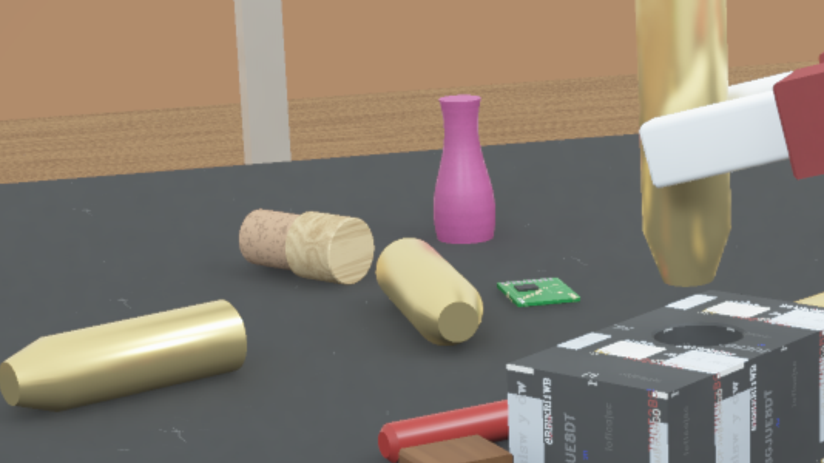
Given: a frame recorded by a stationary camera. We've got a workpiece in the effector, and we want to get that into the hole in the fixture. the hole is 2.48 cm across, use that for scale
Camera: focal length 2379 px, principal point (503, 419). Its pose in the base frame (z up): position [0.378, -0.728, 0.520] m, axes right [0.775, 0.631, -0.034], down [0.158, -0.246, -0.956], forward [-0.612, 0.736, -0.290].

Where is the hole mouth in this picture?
(698, 334)
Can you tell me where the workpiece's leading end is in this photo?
(688, 279)
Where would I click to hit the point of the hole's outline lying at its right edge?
(743, 333)
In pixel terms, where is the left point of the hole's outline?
(653, 334)
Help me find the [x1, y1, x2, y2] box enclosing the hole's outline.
[653, 322, 743, 346]
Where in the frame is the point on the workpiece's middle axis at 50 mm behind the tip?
(683, 97)
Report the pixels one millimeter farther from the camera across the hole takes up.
0.9
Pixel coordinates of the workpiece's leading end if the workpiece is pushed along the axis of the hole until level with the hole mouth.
(689, 339)
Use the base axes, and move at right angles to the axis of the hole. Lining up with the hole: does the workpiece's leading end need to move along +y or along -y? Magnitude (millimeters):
+y, 6.2 mm
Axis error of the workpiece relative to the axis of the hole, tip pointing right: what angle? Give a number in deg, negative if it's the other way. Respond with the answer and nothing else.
1
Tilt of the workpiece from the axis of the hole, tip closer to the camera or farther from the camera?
farther
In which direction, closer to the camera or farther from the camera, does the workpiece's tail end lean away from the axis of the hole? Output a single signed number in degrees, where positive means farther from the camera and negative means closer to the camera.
-3
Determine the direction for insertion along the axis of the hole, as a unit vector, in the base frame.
[0.00, 0.00, -1.00]
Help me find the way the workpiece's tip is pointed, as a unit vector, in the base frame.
[-0.02, 0.05, -1.00]
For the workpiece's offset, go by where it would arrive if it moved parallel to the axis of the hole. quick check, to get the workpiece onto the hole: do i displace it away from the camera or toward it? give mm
away from the camera, 5.8 mm
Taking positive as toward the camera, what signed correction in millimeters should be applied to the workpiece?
-5.8 mm
